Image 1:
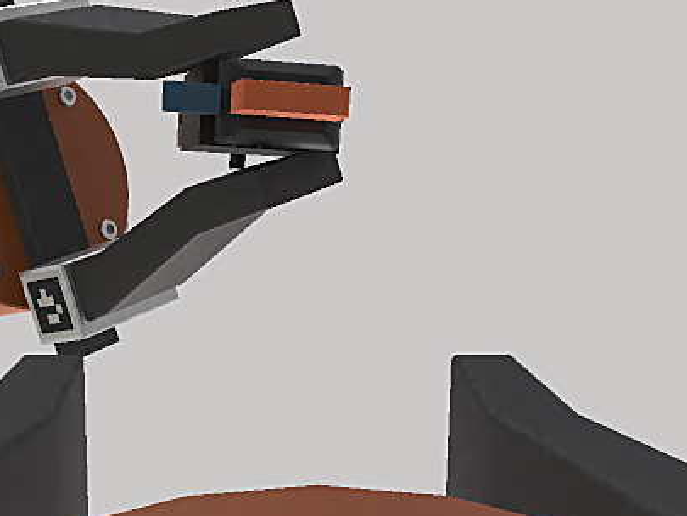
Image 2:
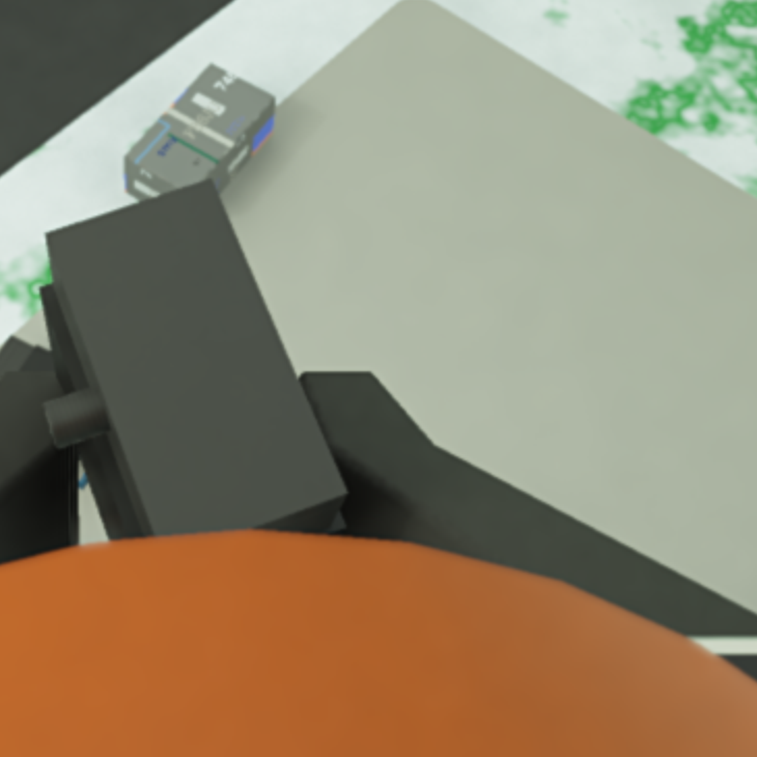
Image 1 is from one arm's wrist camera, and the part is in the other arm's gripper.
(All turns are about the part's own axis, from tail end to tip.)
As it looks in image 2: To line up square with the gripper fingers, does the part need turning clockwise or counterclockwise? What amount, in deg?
20.1° clockwise
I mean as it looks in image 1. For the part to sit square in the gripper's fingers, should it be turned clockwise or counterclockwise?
counterclockwise
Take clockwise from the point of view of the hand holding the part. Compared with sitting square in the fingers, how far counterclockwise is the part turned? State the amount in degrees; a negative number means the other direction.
+20.1
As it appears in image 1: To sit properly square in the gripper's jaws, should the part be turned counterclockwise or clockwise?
counterclockwise
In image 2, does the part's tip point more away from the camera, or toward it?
away
